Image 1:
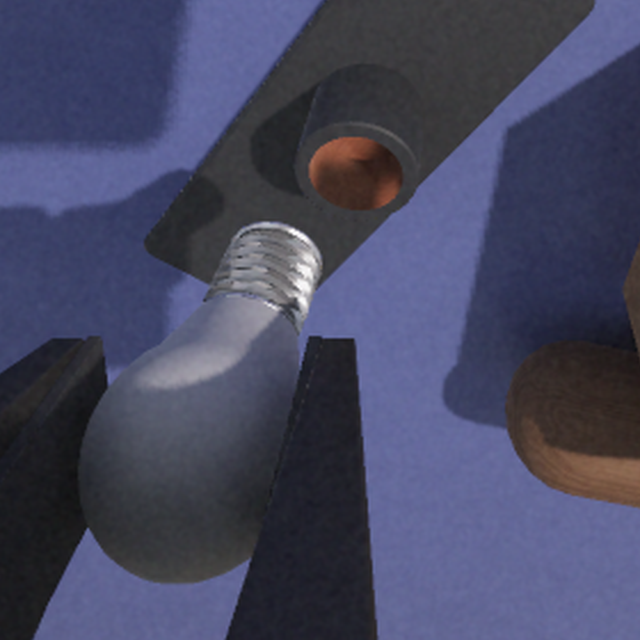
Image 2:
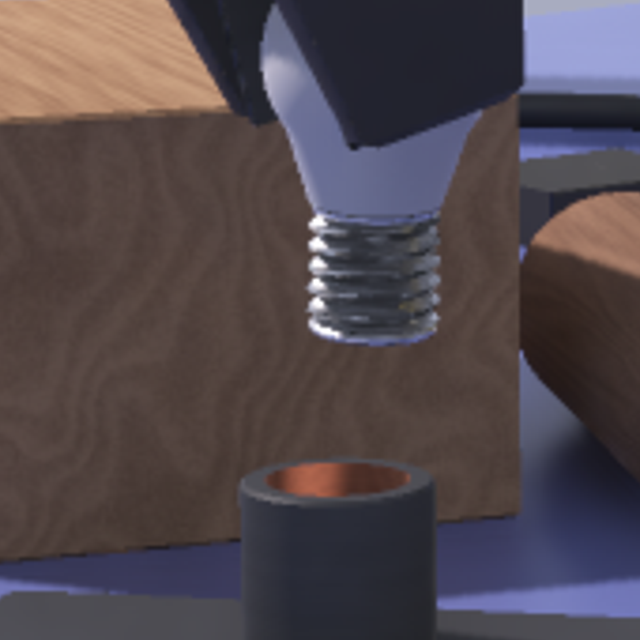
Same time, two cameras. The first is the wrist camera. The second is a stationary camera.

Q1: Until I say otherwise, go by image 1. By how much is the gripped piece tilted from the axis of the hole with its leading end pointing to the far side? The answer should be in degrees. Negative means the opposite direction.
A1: -1
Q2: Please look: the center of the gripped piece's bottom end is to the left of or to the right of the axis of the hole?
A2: Left
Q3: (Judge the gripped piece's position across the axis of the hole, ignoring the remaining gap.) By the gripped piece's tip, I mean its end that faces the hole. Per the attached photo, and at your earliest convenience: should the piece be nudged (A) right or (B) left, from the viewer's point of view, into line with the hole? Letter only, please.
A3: A
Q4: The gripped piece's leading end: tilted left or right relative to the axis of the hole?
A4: Right
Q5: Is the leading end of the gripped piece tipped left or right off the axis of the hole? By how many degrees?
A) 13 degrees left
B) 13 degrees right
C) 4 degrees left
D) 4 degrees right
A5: D
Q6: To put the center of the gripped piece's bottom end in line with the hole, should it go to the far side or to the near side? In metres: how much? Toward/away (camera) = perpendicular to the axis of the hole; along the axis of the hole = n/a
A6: 0.0022 m to the near side
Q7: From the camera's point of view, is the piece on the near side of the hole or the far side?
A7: The far side.
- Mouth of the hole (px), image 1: x=356, y=175
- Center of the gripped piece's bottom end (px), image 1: x=277, y=254
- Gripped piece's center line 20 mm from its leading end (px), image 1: x=219, y=399
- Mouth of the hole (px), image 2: x=337, y=479
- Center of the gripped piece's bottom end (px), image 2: x=372, y=329
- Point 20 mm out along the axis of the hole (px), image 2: x=334, y=266
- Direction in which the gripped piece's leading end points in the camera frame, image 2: [-0.03, 0.97, 0.24]
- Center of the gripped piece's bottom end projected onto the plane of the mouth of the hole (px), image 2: x=374, y=497
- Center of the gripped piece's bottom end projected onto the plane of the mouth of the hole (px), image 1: x=300, y=174
